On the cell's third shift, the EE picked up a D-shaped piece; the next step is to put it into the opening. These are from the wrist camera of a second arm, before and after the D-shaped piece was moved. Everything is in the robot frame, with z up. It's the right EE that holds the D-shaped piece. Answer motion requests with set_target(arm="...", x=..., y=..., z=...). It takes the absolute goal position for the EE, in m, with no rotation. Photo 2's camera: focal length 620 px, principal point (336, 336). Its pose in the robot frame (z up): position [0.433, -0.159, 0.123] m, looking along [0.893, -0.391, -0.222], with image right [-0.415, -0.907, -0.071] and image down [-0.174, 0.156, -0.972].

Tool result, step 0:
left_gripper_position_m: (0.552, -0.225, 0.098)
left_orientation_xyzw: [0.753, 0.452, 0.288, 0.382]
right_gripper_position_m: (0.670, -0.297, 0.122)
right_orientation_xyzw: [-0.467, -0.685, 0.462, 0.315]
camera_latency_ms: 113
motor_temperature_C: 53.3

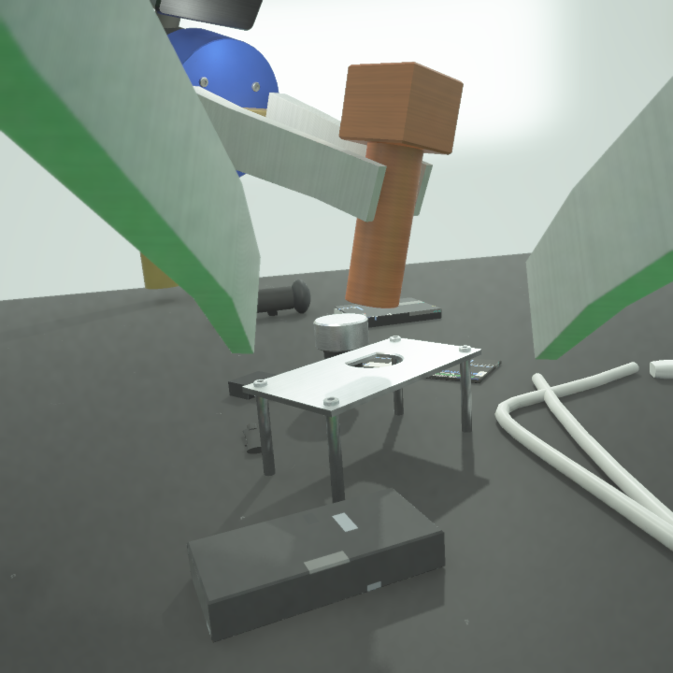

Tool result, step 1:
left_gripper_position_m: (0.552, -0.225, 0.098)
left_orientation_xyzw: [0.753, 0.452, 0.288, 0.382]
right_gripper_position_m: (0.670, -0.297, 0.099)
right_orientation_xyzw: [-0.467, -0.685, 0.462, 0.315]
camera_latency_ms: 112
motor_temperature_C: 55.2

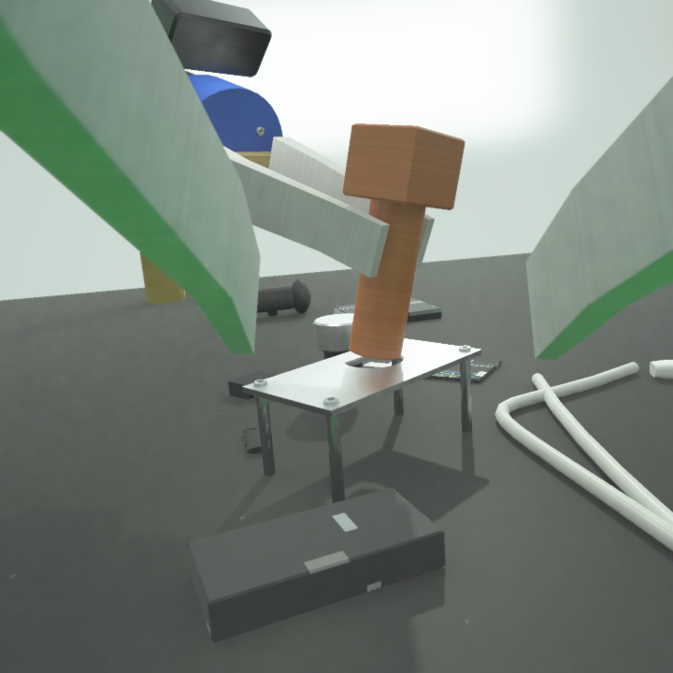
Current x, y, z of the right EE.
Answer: (0.670, -0.297, 0.099)
